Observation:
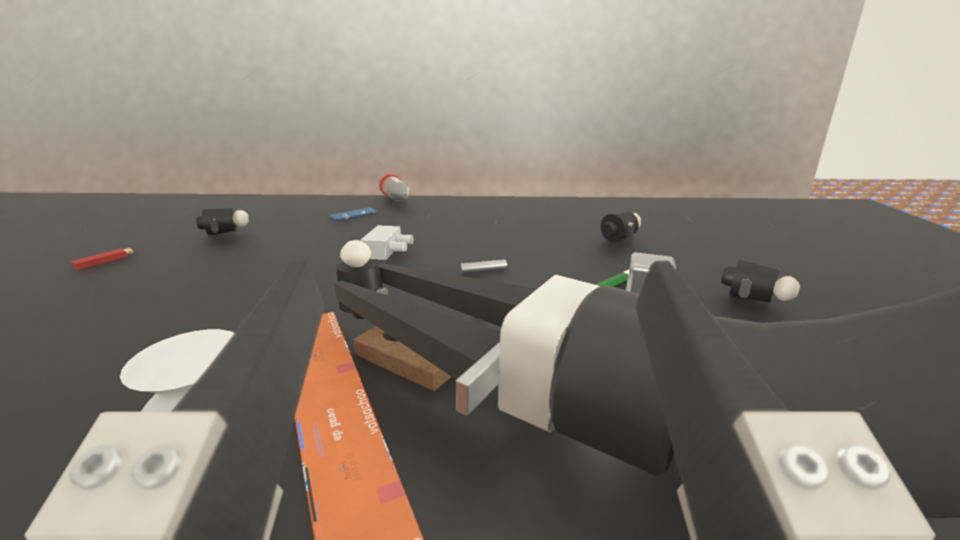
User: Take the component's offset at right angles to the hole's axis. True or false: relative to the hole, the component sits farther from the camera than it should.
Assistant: True
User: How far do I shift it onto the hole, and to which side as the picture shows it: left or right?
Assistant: 18.6 mm to the right
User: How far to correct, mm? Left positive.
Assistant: -18.6 mm
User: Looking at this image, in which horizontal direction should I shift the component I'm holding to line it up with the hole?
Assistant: To the right.
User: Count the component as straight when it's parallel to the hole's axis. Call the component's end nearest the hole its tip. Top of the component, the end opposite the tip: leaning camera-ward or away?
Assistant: Away
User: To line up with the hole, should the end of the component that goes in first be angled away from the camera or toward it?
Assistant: away
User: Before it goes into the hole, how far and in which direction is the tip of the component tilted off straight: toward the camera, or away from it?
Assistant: 3° toward the camera
